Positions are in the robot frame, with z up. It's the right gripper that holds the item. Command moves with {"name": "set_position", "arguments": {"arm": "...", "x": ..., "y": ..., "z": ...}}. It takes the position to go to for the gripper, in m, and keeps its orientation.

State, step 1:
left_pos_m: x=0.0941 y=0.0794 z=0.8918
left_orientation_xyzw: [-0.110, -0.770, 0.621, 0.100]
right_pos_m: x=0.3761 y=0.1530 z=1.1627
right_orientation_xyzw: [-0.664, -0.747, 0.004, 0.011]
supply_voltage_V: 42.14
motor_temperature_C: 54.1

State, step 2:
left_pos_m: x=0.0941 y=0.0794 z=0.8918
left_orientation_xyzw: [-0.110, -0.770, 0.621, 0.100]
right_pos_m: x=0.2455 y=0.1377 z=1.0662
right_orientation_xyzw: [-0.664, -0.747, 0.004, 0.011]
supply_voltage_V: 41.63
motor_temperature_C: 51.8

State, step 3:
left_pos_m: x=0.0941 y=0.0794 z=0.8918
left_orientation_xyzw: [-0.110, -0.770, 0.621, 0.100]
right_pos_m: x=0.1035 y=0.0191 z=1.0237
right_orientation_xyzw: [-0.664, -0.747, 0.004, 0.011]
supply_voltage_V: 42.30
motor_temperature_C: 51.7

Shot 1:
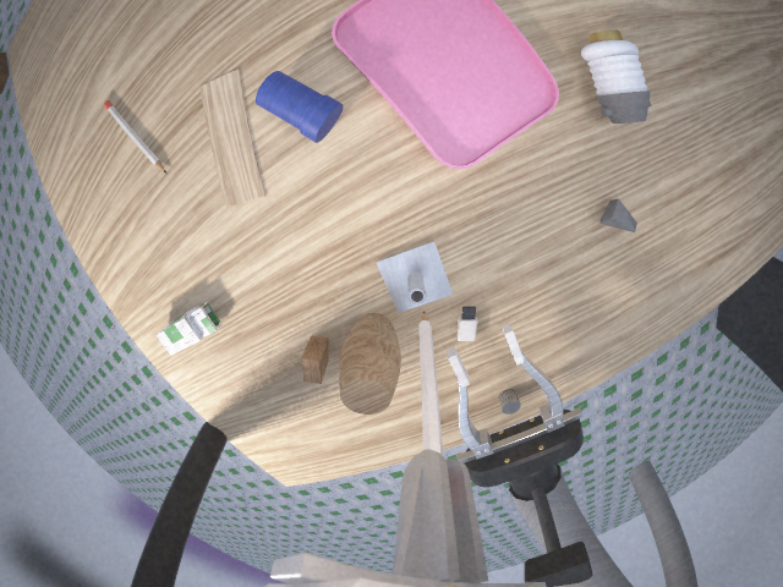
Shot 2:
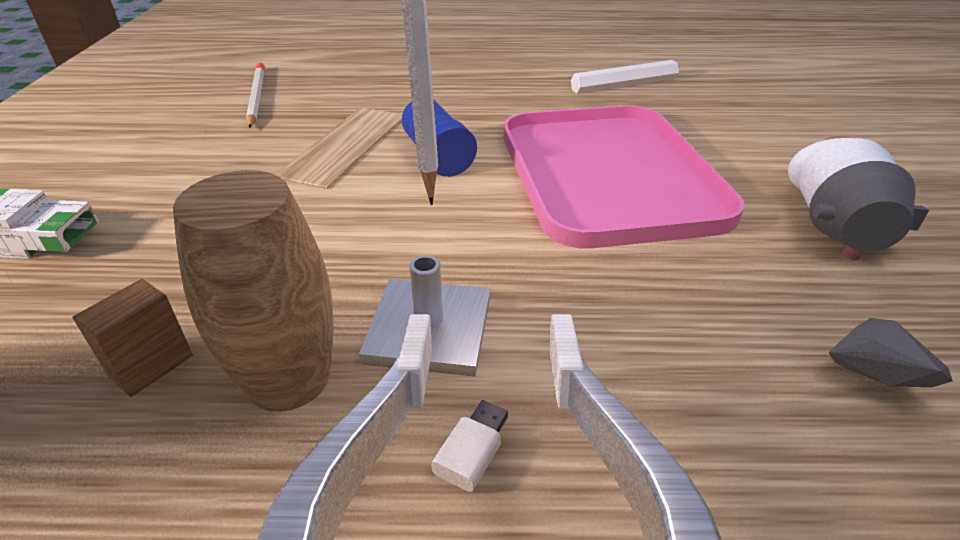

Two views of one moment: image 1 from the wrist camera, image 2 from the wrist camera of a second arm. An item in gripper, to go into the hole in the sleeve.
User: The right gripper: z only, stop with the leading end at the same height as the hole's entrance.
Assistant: {"name": "set_position", "arguments": {"arm": "right", "x": 0.1035, "y": 0.0191, "z": 0.9943}}
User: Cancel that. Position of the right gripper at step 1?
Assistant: x=0.3761 y=0.1530 z=1.1627
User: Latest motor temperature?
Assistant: 51.7 C
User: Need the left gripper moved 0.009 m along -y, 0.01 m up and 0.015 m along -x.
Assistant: {"name": "set_position", "arguments": {"arm": "left", "x": 0.0791, "y": 0.0704, "z": 0.9018}}
